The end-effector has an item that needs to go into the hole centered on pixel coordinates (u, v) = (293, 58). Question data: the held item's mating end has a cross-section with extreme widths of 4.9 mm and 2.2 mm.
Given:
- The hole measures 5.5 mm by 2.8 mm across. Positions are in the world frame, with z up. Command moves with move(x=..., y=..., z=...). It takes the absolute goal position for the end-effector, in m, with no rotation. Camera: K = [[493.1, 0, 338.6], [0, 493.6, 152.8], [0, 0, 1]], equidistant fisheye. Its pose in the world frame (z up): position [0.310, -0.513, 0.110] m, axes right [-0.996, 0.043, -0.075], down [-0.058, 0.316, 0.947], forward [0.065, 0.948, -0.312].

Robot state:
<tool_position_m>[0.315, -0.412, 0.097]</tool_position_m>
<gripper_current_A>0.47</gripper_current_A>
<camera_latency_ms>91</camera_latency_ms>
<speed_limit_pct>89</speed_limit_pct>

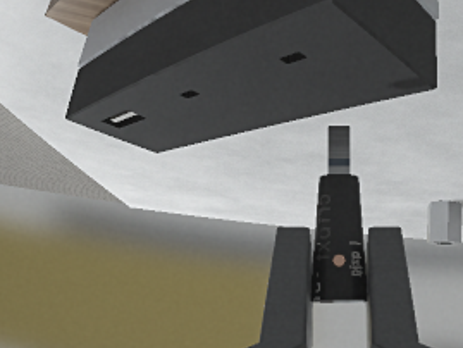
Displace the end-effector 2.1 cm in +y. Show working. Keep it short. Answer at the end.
Now at [0.315, -0.412, 0.097]
Move by [0.000, 0.021, 0.000]
x: 0.315 + 0.000 = 0.315
y: -0.412 + 0.021 = -0.391
z: 0.097 + 0.000 = 0.097
Answer: move(x=0.315, y=-0.391, z=0.097)
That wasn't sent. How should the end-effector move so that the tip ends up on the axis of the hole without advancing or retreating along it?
move(x=0.324, y=-0.431, z=0.097)
